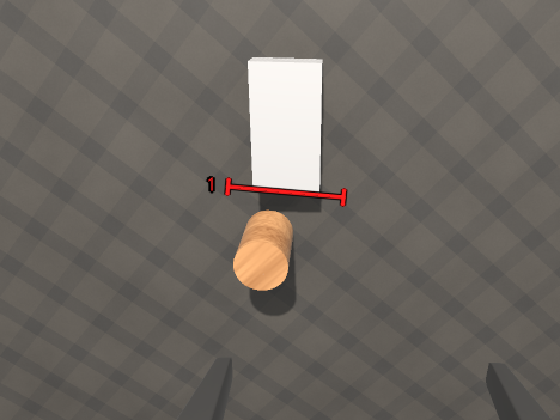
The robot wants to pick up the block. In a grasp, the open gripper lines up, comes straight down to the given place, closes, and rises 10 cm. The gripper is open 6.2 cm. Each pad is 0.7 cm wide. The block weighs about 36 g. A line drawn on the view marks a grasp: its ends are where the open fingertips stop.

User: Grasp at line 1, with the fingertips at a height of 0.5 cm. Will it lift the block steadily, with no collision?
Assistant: No.
